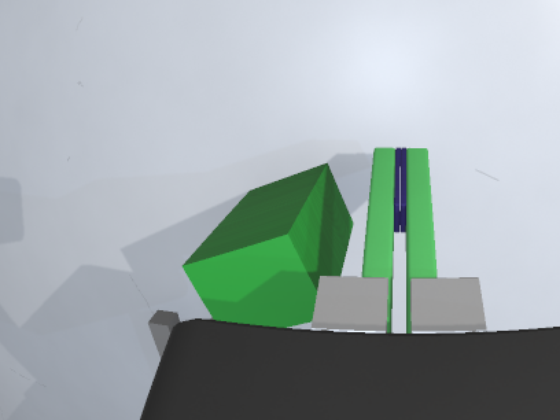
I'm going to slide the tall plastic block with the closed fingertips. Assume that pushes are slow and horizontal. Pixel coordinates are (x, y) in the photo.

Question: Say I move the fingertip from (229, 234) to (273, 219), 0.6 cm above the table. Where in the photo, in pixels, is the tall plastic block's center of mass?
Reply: (281, 242)

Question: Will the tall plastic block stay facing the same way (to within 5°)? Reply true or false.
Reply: true
